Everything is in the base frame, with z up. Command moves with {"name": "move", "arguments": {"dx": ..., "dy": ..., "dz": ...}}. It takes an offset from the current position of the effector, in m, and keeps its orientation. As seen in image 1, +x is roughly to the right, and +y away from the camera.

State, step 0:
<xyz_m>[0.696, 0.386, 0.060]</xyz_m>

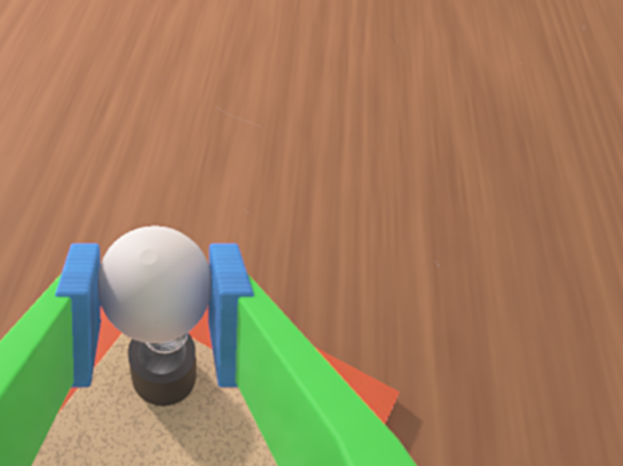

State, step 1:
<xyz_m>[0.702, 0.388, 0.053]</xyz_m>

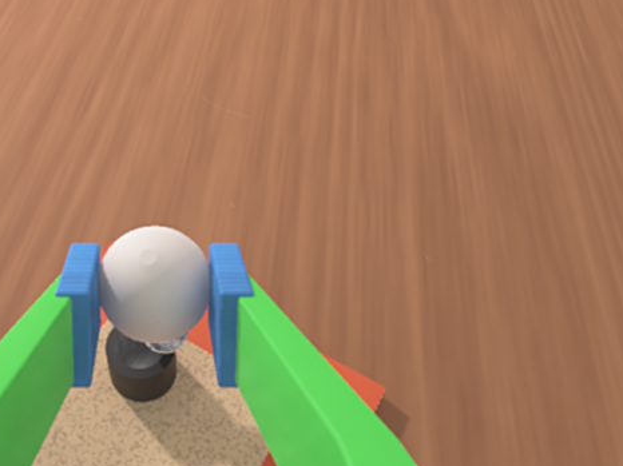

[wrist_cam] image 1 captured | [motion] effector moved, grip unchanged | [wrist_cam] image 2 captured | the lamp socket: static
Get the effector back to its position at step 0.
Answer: {"name": "move", "arguments": {"dx": -0.006, "dy": -0.002, "dz": 0.007}}
